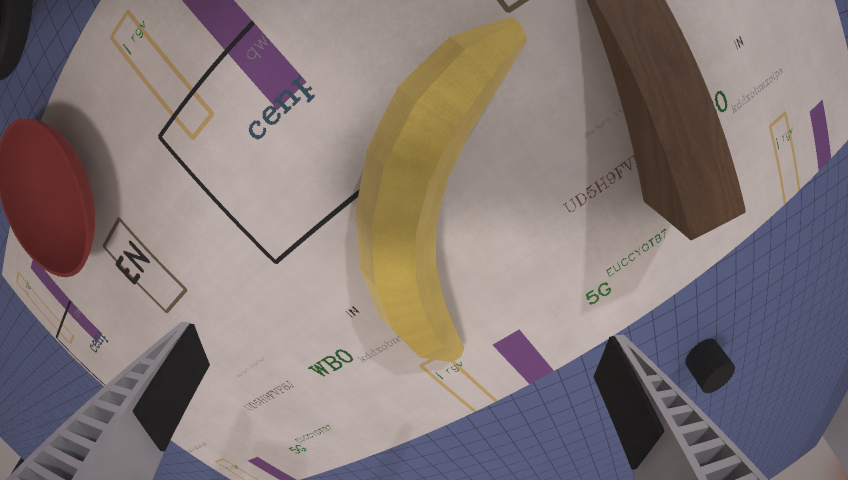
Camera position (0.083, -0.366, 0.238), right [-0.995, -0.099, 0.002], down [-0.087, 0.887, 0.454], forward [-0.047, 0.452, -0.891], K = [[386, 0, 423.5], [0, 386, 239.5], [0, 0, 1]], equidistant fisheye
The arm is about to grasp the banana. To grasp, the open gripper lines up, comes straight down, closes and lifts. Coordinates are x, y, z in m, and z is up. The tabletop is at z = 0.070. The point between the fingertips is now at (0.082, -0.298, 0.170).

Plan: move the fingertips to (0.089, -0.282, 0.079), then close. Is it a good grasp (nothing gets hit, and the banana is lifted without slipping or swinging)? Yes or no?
Yes
